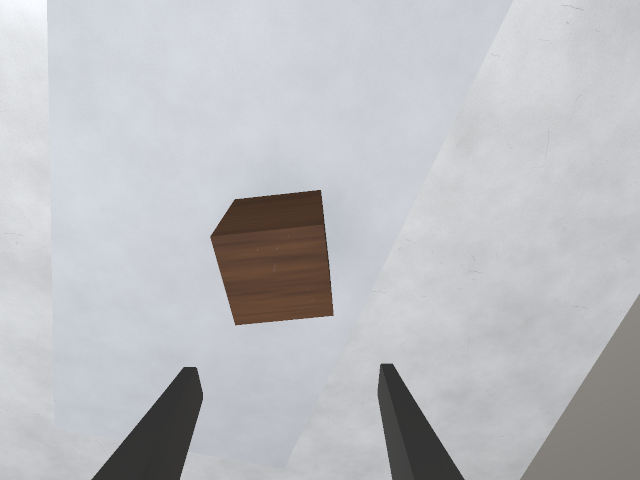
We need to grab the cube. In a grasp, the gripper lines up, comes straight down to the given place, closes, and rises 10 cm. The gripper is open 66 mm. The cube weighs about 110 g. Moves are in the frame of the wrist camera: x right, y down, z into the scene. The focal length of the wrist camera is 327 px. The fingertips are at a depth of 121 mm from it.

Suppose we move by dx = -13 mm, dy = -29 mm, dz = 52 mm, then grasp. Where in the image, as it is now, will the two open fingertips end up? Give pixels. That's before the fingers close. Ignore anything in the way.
[212, 283] and [337, 281]

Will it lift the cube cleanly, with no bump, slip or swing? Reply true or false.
false
